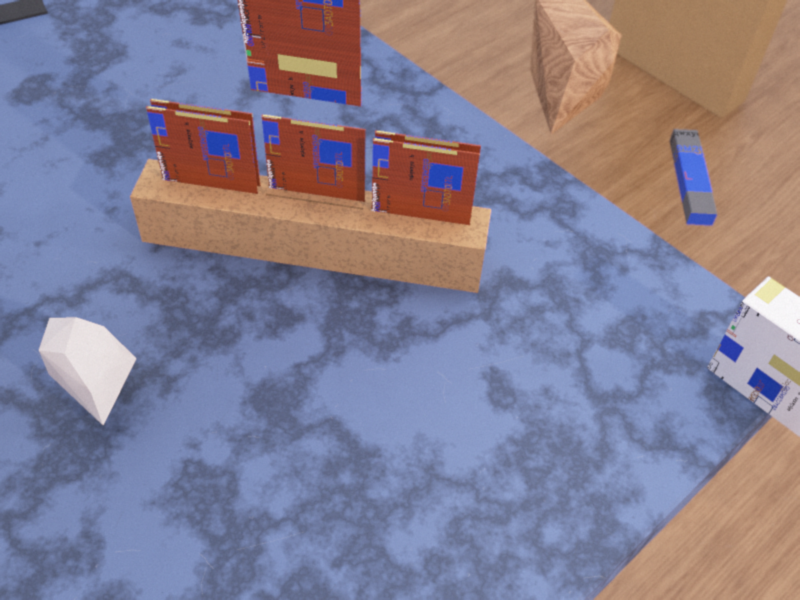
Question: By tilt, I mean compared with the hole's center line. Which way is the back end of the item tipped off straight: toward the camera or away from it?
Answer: The back end is tipped toward the camera.

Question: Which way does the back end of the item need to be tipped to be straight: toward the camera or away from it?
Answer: The back end needs to be tipped away from the camera.

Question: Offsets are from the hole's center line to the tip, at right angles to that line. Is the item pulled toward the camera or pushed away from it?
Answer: pulled

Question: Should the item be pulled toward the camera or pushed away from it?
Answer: pushed

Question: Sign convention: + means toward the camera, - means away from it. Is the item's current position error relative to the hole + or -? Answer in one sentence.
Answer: The error is +.

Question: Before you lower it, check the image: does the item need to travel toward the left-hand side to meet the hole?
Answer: No

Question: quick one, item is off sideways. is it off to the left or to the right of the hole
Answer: to the left
